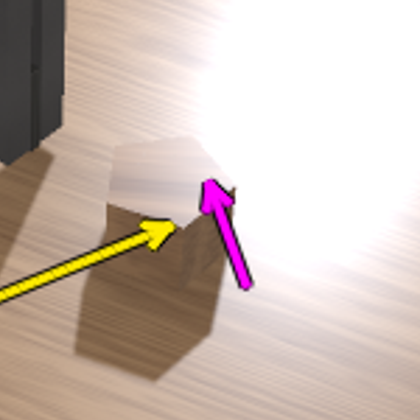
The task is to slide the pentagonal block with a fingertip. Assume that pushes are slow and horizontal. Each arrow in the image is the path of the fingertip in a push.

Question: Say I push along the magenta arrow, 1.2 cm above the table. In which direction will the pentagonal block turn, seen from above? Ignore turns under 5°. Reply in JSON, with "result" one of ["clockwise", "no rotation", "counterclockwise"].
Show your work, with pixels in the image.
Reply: The push goes from [246, 284] to [209, 184].
In the image, it goes mostly up.
The center of mass is at [164, 211]. Projected to the push's height, it's at [164, 217].
The push's line passes right of the center of mass.
Pushing up, right of the center of mass, turns it counterclockwise.
Answer: {"result": "counterclockwise"}
